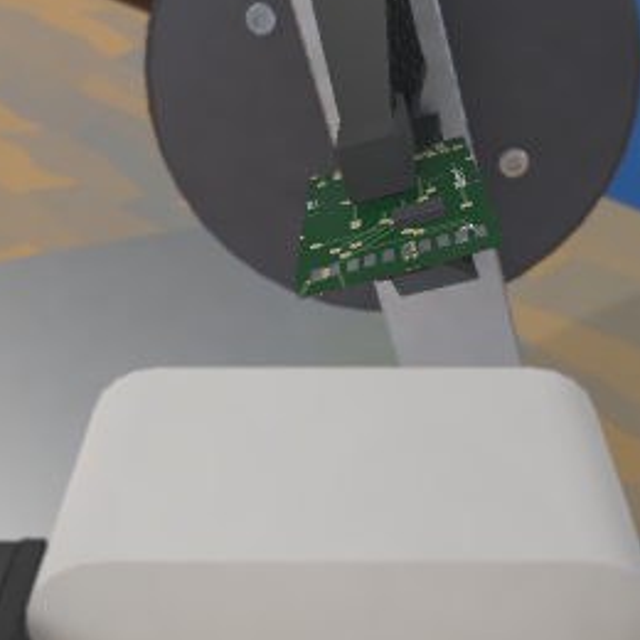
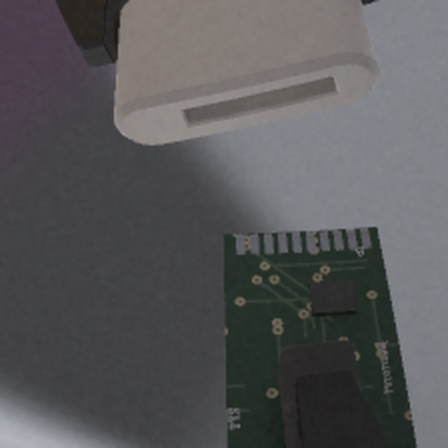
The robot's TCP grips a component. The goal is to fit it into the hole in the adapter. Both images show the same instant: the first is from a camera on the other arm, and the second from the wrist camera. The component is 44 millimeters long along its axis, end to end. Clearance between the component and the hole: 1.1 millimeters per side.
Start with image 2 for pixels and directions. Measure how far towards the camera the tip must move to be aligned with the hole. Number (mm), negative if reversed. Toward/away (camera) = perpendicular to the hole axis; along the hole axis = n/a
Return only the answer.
4.1

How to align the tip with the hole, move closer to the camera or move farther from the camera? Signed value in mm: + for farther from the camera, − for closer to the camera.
-4.1

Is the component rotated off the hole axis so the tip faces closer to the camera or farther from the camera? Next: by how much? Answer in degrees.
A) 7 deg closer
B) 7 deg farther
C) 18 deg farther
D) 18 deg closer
B

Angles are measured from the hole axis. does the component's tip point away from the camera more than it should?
yes

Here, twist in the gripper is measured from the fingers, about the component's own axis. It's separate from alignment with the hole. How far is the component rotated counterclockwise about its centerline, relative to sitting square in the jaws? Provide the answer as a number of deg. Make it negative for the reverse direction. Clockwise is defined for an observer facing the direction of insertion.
0

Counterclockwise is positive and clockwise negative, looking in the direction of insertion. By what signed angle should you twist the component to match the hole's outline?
+16°

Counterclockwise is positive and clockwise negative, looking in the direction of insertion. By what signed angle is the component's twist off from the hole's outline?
-16°

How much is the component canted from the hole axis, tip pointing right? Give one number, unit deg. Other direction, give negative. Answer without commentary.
1
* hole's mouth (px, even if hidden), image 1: [371, 426]
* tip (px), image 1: [398, 267]
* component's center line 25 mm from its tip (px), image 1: [391, 199]
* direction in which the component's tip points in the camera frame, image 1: [-0.01, 0.44, -0.90]
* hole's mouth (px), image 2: [260, 102]
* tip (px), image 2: [300, 233]
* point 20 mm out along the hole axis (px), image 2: [270, 207]
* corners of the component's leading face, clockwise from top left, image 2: [223, 233], [377, 226], [375, 232], [223, 239]
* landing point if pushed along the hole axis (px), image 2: [285, 115]
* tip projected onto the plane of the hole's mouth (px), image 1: [408, 383]

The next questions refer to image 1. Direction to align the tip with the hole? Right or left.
left

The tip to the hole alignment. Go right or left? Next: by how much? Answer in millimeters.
left, 3.5 mm
